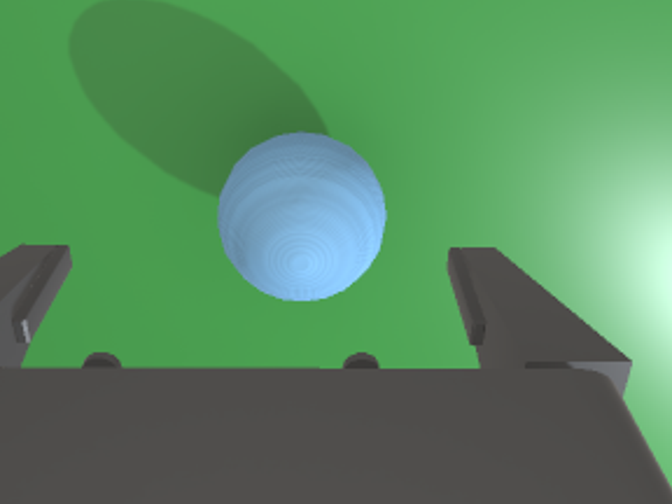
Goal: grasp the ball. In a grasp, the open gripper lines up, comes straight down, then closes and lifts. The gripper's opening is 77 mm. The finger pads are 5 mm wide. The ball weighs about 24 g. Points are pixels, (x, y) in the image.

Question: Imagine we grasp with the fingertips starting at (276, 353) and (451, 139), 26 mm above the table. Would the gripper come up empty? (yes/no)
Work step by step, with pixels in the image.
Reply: Way in: clear.
The fingers overlap it by 11 mm from their tips.
They meet a corner or a slope.
That's too steep for friction to hold.
Answer: yes
